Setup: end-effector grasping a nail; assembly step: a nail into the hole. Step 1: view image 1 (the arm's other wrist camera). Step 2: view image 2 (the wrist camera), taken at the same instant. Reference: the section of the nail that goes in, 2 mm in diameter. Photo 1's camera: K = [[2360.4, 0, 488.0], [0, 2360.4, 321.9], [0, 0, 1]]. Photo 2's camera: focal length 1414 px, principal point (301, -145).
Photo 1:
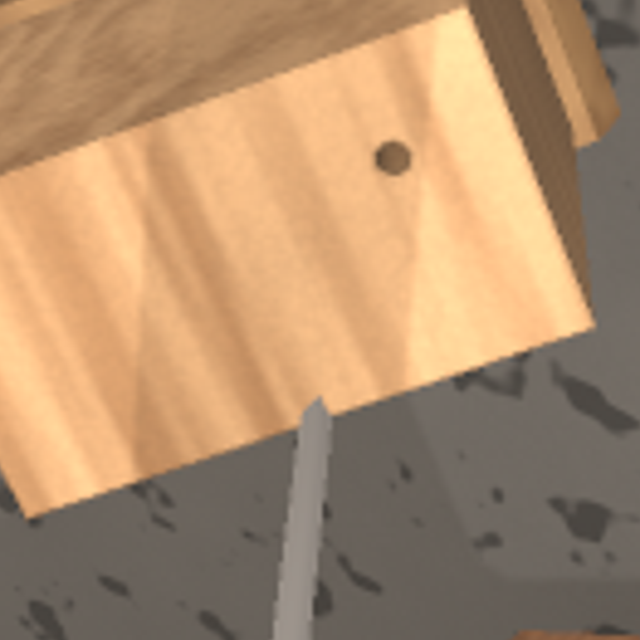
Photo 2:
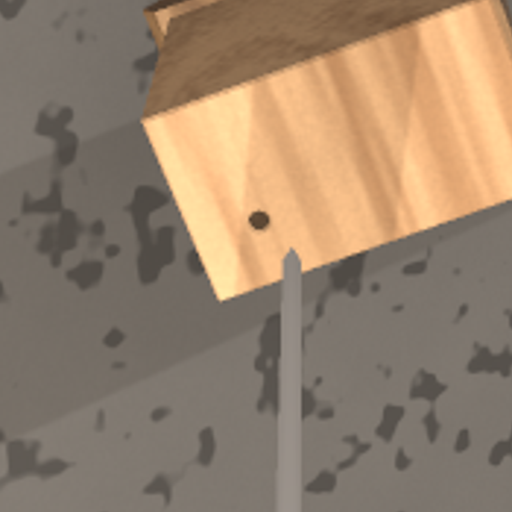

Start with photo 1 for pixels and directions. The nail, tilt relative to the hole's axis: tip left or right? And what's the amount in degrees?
0.0°
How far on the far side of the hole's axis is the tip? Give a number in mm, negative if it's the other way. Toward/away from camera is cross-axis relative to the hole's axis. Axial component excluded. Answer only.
+7.8
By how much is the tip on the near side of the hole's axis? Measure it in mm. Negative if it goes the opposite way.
-7.8
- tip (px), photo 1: (318, 397)
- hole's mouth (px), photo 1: (393, 161)
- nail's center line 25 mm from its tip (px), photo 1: (293, 618)
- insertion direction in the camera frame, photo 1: [-0.01, -0.45, 0.89]
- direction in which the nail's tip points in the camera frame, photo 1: [-0.01, -0.45, 0.89]
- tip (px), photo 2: (291, 248)
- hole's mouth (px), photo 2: (259, 221)
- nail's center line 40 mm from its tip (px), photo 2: (288, 485)
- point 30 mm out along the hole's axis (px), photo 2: (250, 355)
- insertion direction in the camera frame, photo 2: [0.00, -0.21, 0.98]
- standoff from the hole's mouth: 21.1 mm
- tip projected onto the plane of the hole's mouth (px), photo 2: (293, 166)
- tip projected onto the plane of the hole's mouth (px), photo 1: (334, 256)
